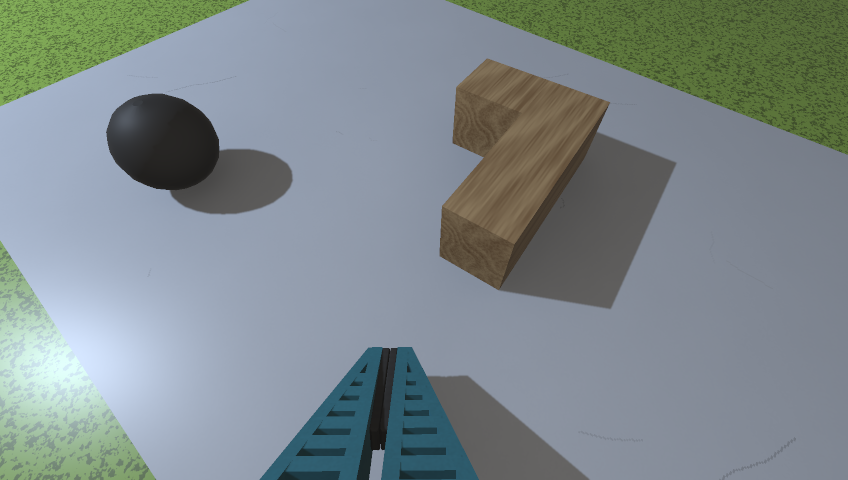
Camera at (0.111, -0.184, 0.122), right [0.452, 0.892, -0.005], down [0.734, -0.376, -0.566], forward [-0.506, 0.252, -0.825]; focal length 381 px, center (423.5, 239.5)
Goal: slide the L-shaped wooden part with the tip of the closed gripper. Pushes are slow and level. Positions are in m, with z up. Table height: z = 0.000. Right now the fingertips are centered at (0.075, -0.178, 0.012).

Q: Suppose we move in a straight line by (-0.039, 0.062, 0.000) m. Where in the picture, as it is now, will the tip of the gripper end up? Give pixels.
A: (498, 191)

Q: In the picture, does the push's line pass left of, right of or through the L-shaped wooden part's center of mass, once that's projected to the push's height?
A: Through it

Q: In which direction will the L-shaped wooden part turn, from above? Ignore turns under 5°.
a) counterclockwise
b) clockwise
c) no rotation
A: c
